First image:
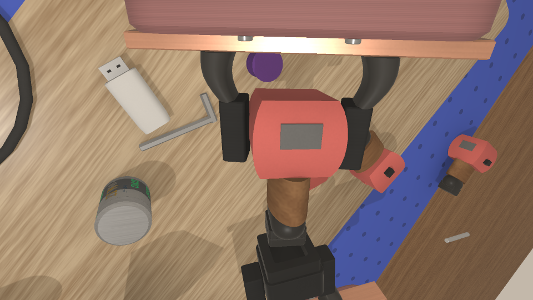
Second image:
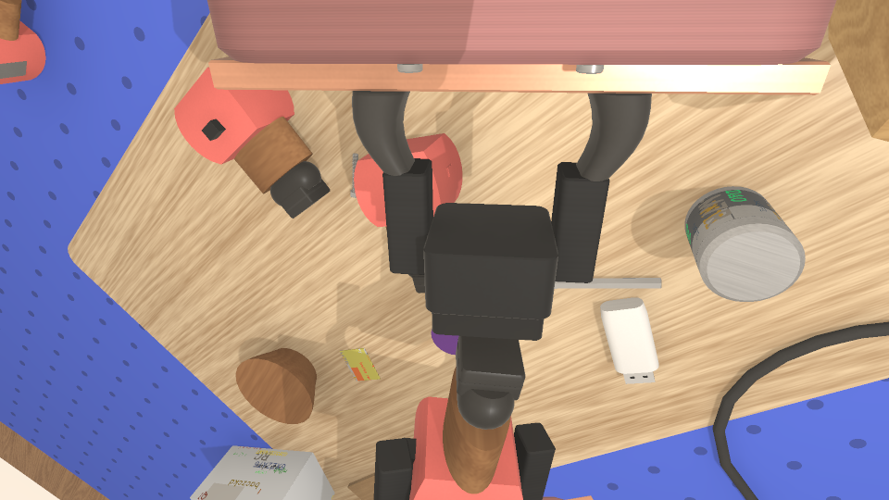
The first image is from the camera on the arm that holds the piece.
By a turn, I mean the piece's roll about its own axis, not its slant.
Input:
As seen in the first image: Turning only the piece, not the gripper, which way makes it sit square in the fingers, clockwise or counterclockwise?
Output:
clockwise

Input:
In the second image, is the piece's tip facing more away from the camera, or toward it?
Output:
toward

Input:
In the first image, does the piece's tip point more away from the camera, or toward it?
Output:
away
